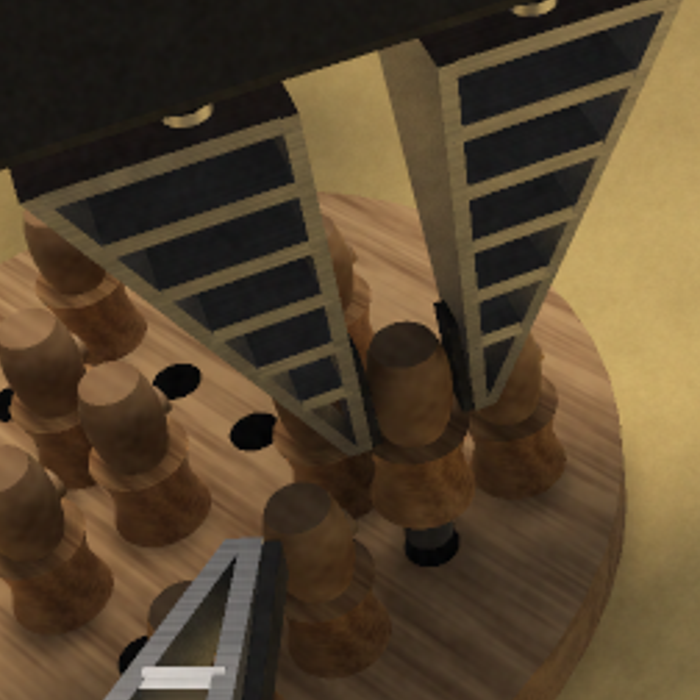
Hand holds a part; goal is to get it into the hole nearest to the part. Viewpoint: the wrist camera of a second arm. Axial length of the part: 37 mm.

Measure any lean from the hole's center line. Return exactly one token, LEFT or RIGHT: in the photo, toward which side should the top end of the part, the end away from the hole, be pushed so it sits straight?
LEFT
